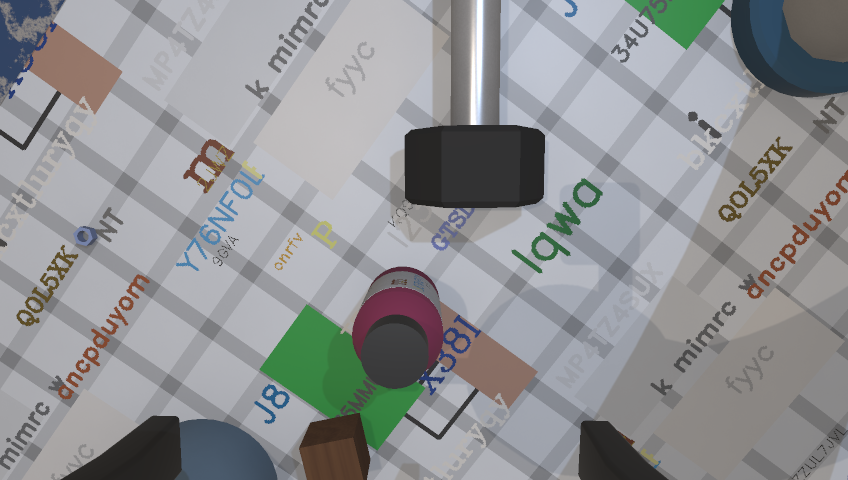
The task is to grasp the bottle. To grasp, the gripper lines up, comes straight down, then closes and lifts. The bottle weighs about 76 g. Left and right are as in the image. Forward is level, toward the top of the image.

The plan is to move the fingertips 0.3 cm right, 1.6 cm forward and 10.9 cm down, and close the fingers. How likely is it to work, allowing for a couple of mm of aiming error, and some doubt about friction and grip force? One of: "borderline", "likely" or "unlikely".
unlikely
